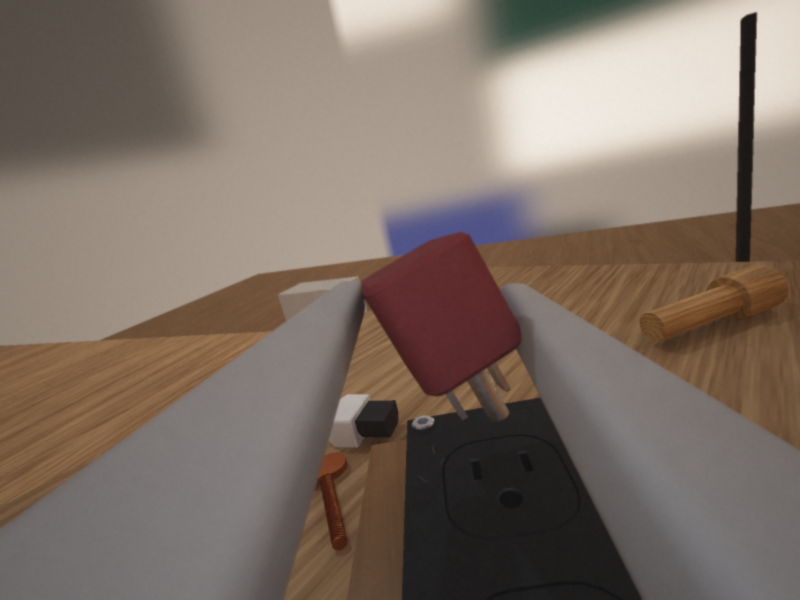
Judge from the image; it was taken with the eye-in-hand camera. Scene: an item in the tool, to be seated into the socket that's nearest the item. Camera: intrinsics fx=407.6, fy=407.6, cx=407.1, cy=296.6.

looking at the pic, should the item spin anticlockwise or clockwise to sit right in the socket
clockwise
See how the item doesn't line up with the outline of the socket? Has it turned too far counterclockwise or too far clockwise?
counterclockwise
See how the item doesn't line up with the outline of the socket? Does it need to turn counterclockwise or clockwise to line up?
clockwise
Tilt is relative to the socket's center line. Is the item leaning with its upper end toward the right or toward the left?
Its upper end is leaning toward the left.
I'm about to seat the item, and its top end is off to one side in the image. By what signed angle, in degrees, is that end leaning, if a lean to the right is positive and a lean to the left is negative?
-19.1°
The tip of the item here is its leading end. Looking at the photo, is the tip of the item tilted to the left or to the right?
To the right.
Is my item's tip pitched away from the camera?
No.
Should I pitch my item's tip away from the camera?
Yes.
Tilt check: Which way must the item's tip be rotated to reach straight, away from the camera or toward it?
The tip must be rotated 3.8° away from the camera.
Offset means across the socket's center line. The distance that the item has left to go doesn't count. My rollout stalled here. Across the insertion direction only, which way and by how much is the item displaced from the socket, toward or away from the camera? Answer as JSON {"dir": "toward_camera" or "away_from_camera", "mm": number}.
{"dir": "away_from_camera", "mm": 4}
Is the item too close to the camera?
No.
